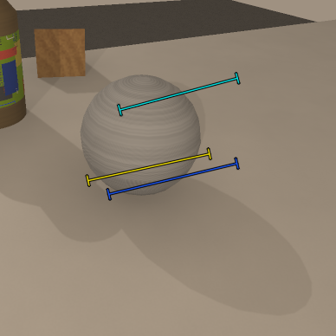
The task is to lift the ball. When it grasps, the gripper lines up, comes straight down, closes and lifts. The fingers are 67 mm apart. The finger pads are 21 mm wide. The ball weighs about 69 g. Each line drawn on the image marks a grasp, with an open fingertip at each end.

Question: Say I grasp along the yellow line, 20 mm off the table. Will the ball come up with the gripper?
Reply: Yes
